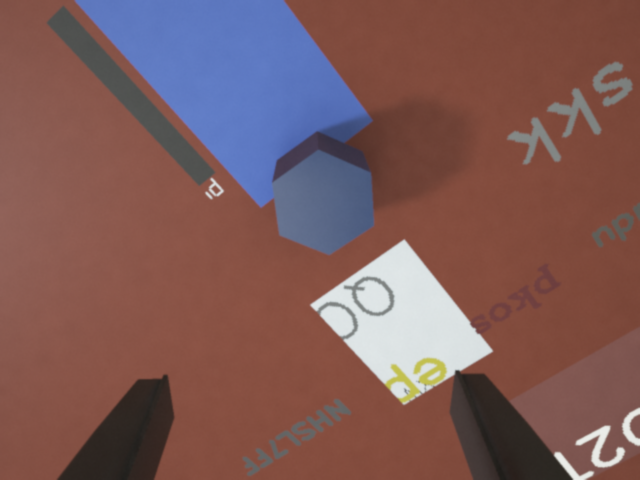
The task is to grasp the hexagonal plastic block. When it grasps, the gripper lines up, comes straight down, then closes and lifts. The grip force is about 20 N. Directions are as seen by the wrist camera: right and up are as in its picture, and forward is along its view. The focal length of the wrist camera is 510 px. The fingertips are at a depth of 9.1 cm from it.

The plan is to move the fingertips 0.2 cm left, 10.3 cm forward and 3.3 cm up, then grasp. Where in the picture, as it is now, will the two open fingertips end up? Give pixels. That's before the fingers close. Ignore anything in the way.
[244, 225] and [376, 224]

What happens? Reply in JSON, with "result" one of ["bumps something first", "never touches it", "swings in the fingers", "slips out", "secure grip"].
{"result": "secure grip"}
